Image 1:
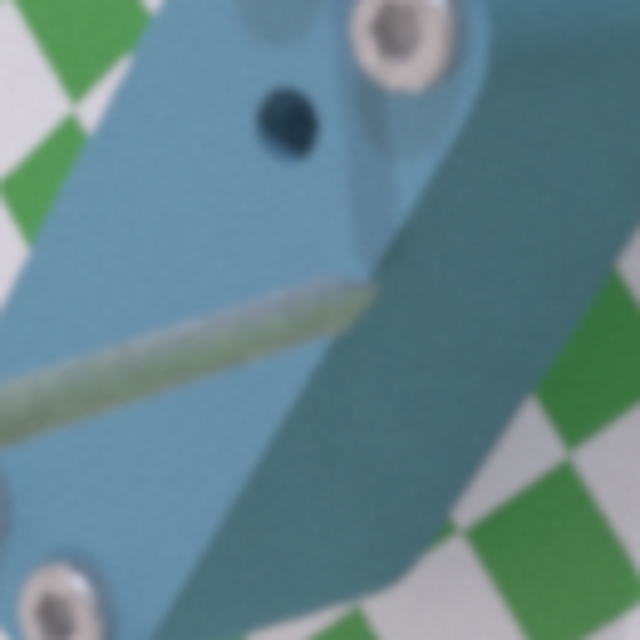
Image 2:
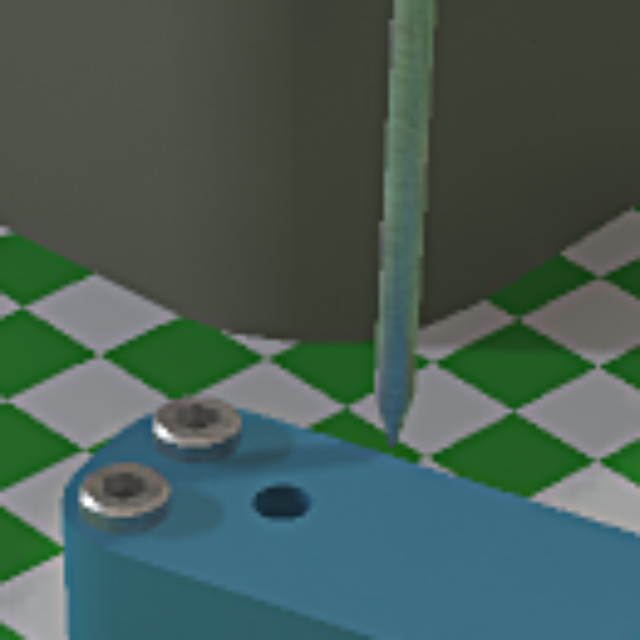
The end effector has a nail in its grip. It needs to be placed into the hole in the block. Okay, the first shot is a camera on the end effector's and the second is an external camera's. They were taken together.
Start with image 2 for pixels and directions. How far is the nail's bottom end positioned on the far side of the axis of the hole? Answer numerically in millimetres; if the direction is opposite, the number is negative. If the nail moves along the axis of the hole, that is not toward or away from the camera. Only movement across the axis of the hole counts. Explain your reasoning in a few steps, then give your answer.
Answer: Image 2: tip at [391, 445], hole at [282, 502]
Image 1: tip at [379, 288], hole at [287, 125]
Let g be the gap along the axis, d the offset away from image 2's camera, and s the offset to the right in image 2
s ≈ 8.0 mm
In image 2 it looks 4.0 mm out along the axis: 0.81 g + 0.58 d - 0.01 s = 4.0
In image 1 it looks -3.5 mm out along the axis: 0.62 g - 0.76 d + 0.2 s = -3.5
Solving: g = 0.1 mm, d = 6.8 mm
Final answer: 6.8
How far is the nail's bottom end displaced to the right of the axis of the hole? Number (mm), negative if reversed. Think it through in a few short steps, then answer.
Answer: Tip at [391, 445], hole at [282, 502]
Gap along the axis ≈ 0.2 mm
Pushed straight in, it lands at [391, 447]
Its miss has a component of 110.2 px to the right
Scale that way ≈ 13.78 px/mm
Offset = 110.2 / 13.78 = 8.0 mm
Final answer: 8.0
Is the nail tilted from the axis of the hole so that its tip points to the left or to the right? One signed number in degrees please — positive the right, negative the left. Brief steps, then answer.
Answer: Tip at [391, 445]
30 mm back along its center line: [410, 82]
If it were straight, that would be at [390, 96]
The difference has a component of 20.2 px to the right
At about 14.25 px/mm, that's 20.2 / 14.25 = 1.4 mm
Its tail end leans asin(1.4 / 30) = 3° that way, so its tip points to the left
Final answer: -3
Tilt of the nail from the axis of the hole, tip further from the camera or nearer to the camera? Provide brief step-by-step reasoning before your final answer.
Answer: Tip at [391, 445]
30 mm back along its center line: [410, 82]
If it were straight, that would be at [390, 96]
The difference has a component of 14.5 px further from the camera
At about 7.3 px/mm, that's 14.5 / 7.3 = 2.0 mm
Its tail end leans asin(2.0 / 30) = 4° that way, so its tip points nearer to the camera
Final answer: nearer
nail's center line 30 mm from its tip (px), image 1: [31, 406]
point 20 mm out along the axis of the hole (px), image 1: [42, 162]
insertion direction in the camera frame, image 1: [0.75, -0.12, 0.65]
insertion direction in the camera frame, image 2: [-0.06, 0.82, 0.58]
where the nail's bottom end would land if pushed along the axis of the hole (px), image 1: [381, 288]
